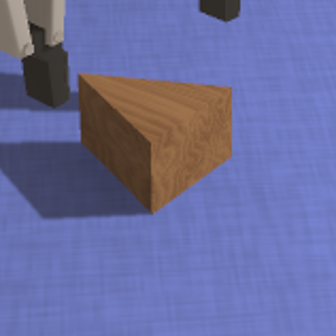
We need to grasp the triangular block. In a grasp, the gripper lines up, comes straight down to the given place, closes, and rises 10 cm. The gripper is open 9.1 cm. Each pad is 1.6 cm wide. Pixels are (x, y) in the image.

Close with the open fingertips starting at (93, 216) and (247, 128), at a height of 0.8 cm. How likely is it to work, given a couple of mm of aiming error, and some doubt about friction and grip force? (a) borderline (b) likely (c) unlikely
b
